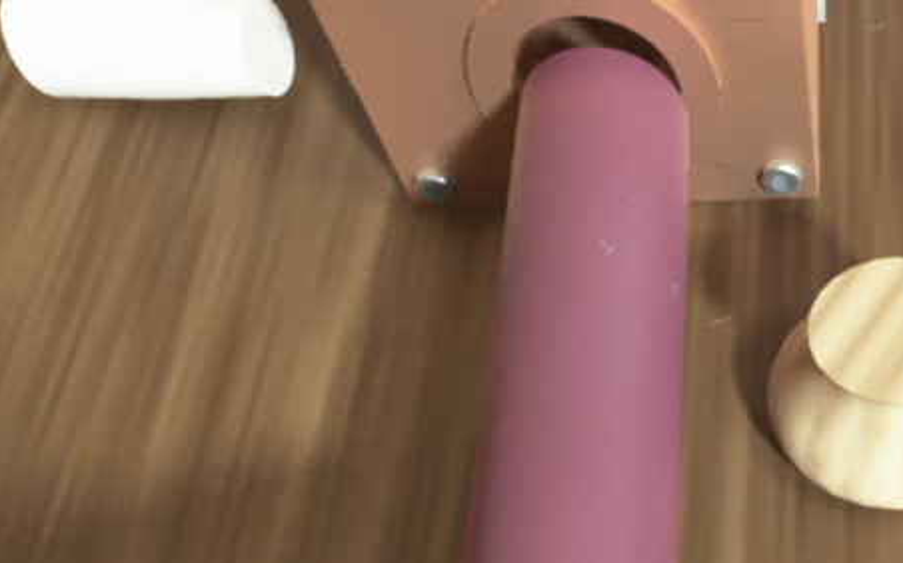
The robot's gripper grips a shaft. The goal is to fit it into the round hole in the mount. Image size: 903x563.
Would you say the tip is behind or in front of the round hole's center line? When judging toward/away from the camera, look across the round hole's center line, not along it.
Behind
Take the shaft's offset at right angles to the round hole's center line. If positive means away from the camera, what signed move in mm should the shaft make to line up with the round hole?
-4.1 mm
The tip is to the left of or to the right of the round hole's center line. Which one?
Right
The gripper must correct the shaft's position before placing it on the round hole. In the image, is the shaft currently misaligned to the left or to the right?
To the right
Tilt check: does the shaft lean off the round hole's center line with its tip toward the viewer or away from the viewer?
Away
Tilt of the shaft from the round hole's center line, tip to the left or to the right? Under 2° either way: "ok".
ok
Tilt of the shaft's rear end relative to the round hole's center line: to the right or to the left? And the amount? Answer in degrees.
Right, 1°
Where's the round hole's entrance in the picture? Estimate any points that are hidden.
(596, 91)
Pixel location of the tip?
(606, 119)
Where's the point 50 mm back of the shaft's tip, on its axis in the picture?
(585, 388)
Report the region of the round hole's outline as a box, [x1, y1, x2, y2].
[508, 16, 681, 156]
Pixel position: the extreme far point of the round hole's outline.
(589, 154)
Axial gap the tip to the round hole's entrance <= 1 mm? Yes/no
Yes
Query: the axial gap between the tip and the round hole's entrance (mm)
0.7 mm
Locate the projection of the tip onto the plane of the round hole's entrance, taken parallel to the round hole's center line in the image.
(606, 115)
